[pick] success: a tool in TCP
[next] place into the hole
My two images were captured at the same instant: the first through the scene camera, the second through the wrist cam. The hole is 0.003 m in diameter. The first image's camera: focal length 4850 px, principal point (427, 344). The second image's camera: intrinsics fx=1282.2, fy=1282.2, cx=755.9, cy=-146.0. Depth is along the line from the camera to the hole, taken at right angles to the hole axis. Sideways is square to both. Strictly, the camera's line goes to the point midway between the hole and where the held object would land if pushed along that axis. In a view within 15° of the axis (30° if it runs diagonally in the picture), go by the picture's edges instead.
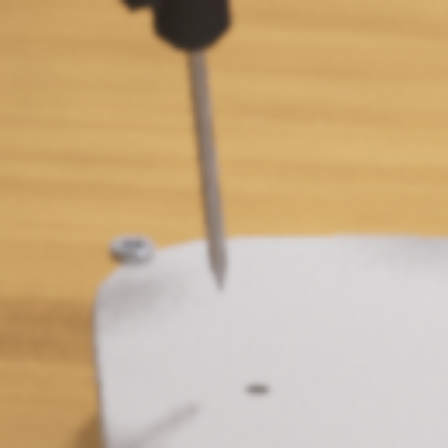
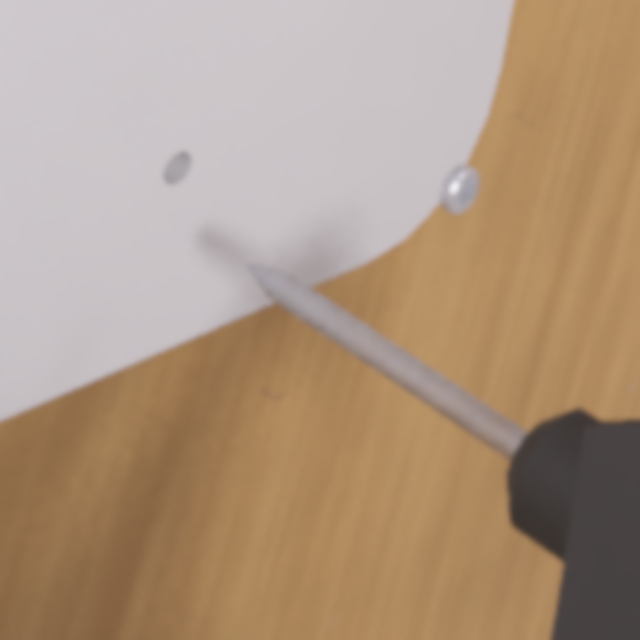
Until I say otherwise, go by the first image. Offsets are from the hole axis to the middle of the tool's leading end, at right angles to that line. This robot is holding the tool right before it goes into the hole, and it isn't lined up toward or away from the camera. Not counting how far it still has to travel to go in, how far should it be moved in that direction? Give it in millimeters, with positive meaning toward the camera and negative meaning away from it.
+1.8 mm

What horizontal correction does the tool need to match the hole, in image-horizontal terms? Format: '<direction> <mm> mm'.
right 4.3 mm

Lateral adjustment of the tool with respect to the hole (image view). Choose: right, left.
Right

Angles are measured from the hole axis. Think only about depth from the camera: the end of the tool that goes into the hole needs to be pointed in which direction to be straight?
Away from the camera

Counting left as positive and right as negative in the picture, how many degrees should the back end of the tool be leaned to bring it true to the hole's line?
-7°
